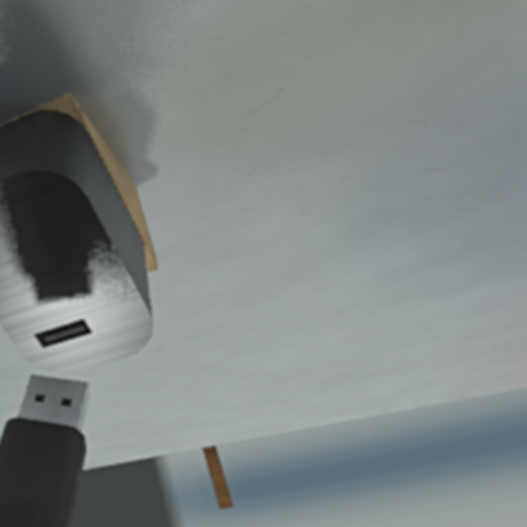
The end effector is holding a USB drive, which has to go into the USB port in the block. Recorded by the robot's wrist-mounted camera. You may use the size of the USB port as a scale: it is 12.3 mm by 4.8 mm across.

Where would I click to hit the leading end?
(60, 384)

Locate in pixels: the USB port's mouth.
(62, 333)

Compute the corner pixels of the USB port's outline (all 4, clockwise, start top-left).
(33, 334), (83, 318), (93, 333), (42, 348)

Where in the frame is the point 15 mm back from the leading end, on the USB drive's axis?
(42, 448)

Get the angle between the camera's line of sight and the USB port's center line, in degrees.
43.7°

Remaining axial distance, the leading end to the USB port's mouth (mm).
14.7 mm

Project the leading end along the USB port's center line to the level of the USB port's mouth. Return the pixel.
(63, 334)

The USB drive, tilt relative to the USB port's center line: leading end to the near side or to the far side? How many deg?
near side, 4.8°

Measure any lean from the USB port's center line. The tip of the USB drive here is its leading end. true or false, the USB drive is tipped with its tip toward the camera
true

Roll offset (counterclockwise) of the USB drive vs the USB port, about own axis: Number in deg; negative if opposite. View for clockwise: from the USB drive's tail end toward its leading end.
-21.5

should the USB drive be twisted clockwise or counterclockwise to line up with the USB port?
counterclockwise

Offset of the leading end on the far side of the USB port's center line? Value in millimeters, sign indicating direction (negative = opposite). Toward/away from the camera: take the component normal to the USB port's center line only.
0.1

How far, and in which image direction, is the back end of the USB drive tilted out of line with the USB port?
9.8° to the left

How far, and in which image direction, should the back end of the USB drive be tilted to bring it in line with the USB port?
9.8° to the right

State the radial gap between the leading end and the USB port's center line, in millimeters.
0.1 mm
